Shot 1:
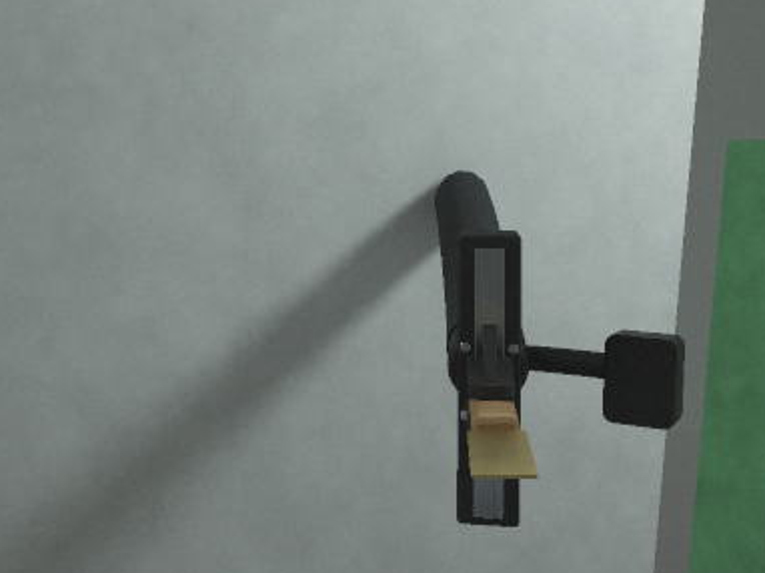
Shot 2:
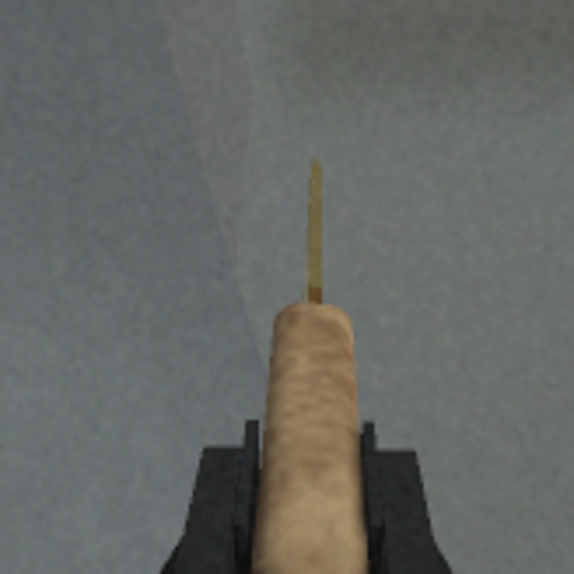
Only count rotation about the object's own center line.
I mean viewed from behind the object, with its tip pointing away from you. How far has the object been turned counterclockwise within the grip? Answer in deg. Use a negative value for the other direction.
-3
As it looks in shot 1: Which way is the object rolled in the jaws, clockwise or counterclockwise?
Counterclockwise
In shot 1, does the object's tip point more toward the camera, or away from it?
Toward
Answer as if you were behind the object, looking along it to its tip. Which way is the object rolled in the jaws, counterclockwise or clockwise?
Clockwise
